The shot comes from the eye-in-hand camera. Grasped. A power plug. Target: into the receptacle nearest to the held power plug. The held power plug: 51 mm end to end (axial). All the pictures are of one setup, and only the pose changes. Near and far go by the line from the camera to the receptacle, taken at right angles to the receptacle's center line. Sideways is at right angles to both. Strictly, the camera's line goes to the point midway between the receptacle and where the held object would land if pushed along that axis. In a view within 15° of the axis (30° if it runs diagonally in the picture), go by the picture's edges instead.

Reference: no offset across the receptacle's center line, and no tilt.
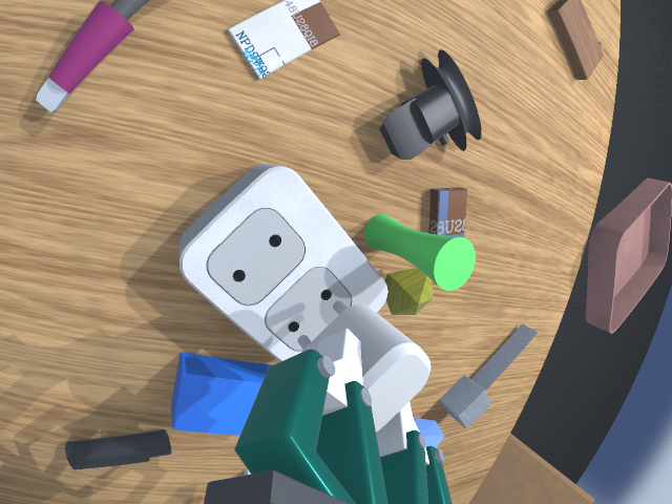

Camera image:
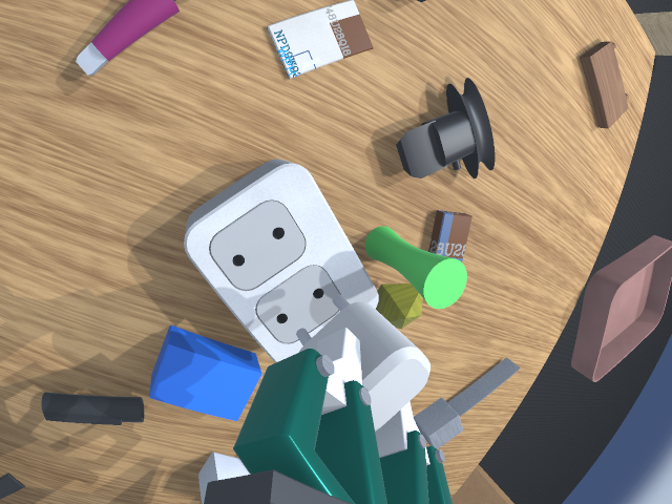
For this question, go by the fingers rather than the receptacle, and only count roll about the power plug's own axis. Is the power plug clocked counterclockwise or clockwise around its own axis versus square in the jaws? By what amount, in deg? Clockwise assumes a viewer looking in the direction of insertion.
0°
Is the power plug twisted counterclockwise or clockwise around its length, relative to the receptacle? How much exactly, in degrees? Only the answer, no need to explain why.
9° counterclockwise
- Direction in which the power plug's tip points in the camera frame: [-0.41, -0.33, 0.85]
